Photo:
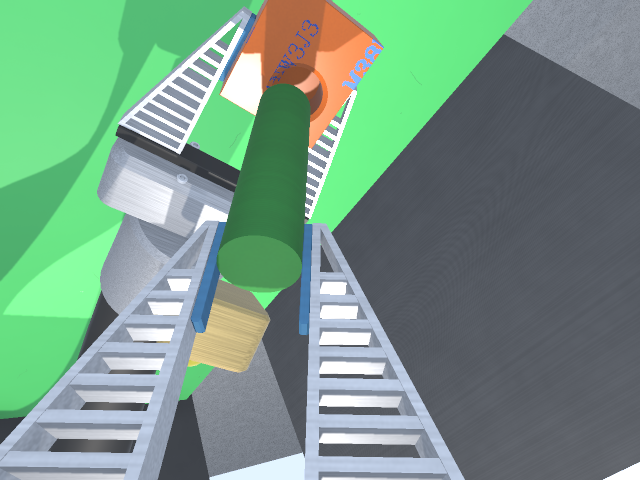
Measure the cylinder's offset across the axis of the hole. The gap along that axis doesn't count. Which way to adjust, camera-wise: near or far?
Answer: Near.
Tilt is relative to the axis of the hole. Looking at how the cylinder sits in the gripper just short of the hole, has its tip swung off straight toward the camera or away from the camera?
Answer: Its tip has swung 4° toward the camera.
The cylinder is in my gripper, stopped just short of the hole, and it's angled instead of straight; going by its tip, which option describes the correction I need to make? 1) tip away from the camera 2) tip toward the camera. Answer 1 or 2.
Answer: 1
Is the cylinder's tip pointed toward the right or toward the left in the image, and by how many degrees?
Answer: Toward the right, 5°
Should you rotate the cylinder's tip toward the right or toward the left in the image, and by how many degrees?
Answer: Toward the left, 5°
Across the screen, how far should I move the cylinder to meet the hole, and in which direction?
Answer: 4.7 mm to the right
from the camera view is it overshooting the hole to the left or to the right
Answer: to the left
